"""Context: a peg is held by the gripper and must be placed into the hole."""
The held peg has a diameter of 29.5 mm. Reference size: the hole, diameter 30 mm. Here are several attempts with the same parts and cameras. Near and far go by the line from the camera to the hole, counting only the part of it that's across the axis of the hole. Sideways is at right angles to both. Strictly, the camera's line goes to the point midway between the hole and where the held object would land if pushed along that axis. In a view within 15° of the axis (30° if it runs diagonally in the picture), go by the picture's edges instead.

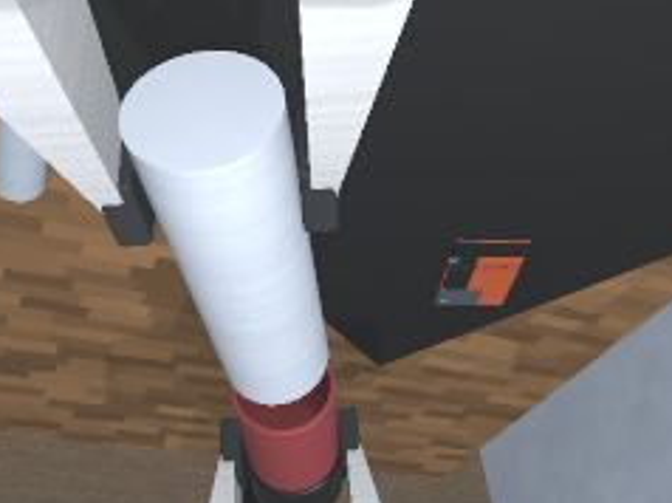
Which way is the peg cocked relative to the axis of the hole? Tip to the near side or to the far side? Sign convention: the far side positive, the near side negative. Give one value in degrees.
2.8
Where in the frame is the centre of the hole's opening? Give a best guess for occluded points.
x=283, y=384
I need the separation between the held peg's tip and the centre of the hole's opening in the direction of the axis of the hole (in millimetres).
27

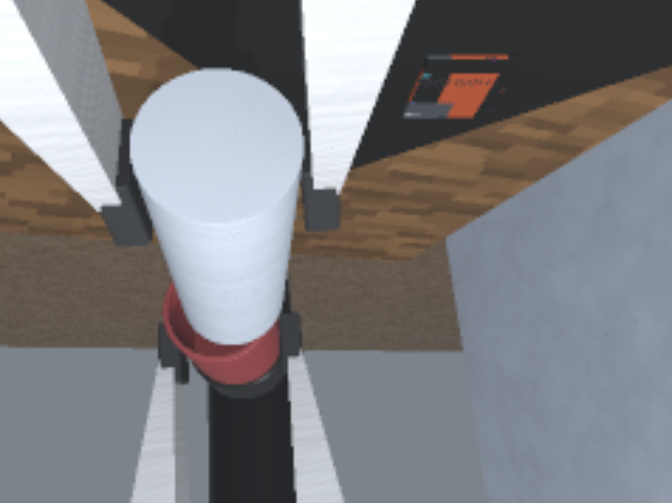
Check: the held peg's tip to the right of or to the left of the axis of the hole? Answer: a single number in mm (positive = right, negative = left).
5
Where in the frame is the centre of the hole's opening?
x=217, y=306
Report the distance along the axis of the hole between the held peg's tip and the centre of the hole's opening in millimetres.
Hard to tell at this size: probably 0 to 20 mm. A closer look would help.

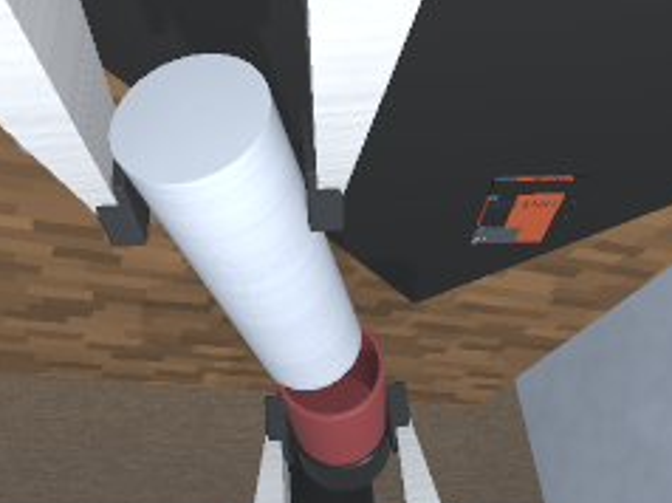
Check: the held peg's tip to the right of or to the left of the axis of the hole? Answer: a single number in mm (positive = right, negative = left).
-4
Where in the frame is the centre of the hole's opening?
x=329, y=365
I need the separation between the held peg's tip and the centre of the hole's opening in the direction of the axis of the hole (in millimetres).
15

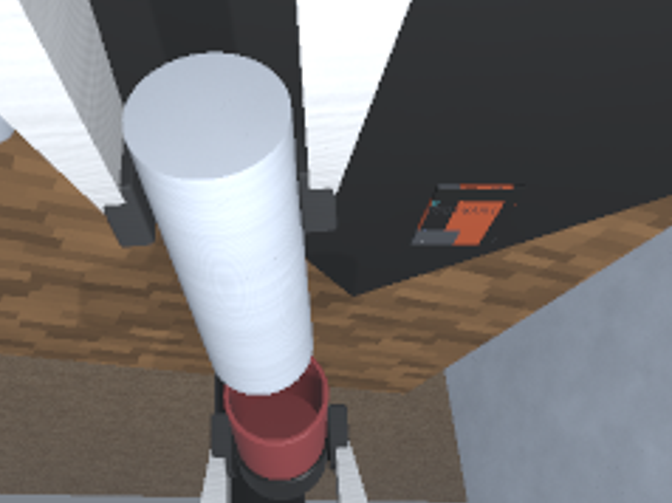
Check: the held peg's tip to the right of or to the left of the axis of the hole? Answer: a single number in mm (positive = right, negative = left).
-3
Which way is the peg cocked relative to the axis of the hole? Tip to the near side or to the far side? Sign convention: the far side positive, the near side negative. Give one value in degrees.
-2.9
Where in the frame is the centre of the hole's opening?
x=276, y=392
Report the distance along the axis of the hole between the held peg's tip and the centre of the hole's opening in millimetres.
Hard to tell at this size: probably 18 to 43 mm. A closer look would help.

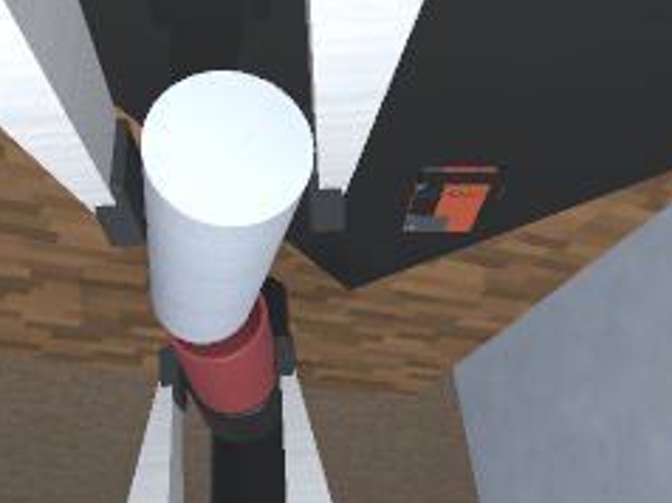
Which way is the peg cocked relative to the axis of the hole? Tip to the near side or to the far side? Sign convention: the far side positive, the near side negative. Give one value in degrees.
16.6
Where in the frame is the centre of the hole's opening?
x=215, y=314
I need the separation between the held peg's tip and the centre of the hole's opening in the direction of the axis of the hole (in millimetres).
25

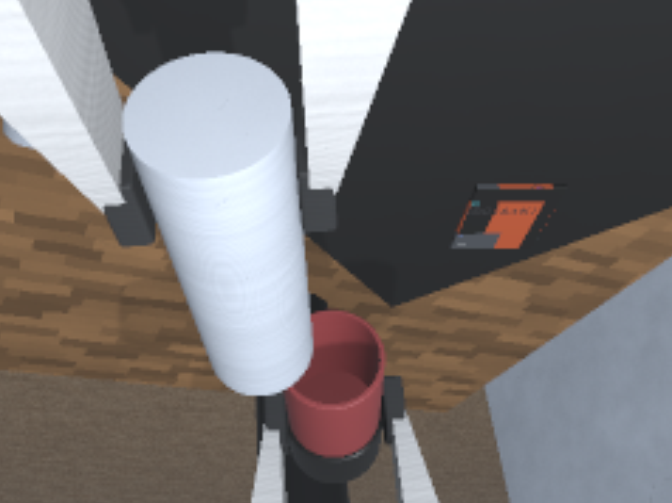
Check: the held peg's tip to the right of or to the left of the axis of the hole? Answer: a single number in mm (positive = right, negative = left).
-20
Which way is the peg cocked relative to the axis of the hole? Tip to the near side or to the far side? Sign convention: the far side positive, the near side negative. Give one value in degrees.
0.0
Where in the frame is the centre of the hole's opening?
x=331, y=357
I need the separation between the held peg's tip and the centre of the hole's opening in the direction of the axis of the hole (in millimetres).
17

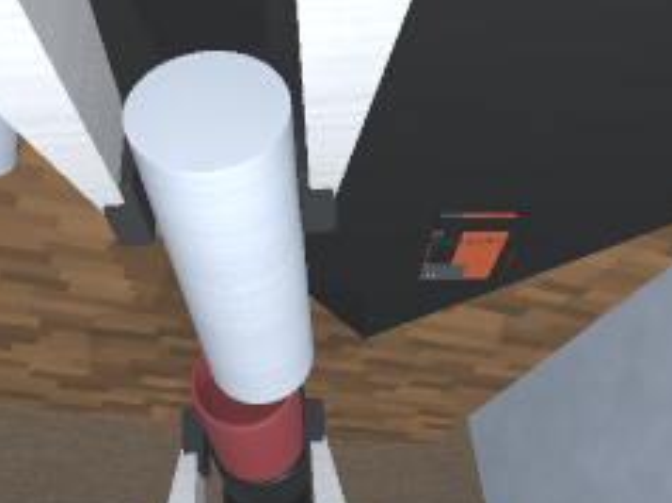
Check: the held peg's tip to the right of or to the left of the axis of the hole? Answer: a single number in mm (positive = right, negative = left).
7
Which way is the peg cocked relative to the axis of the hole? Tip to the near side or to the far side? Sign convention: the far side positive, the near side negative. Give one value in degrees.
0.9
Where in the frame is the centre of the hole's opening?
x=243, y=378
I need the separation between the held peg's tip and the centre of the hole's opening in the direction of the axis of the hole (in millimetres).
20

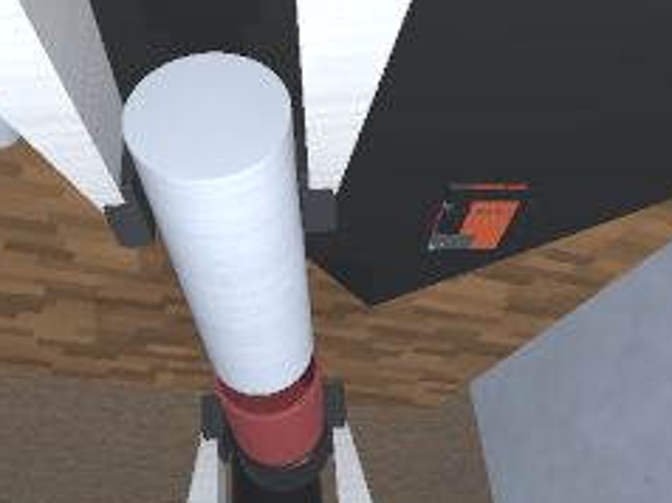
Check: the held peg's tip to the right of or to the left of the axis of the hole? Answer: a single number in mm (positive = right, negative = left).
0
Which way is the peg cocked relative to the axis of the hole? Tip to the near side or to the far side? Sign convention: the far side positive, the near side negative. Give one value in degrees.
0.0
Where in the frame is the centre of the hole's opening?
x=266, y=366
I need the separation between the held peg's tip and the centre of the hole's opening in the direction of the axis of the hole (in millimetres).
15
